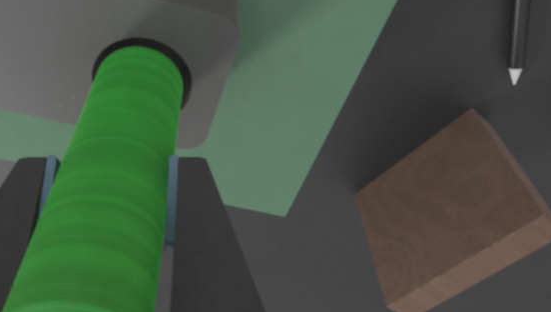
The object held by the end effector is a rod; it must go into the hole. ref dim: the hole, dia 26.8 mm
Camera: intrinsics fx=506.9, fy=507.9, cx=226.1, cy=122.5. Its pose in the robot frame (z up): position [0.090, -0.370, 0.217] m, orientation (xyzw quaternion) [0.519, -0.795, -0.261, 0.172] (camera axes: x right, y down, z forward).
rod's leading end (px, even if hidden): [141, 81]
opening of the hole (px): [142, 82]
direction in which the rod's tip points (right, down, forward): [0.00, -0.59, 0.80]
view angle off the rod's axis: 33 deg
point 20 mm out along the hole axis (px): [131, 127]
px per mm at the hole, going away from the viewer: 3.1
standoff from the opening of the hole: 2.5 mm
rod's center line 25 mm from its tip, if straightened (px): [126, 141]
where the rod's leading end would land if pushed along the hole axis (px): [142, 76]
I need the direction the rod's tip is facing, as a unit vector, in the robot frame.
[0.00, 0.00, -1.00]
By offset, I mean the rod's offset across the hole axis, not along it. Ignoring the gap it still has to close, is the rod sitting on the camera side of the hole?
Yes
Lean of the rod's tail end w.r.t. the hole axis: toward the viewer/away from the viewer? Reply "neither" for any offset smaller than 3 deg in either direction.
neither
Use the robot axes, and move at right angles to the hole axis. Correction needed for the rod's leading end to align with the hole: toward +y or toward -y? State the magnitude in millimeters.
1.0 mm +y
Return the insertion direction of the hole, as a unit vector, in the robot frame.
[0.00, 0.00, -1.00]
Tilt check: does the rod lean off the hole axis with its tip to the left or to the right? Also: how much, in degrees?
0 deg
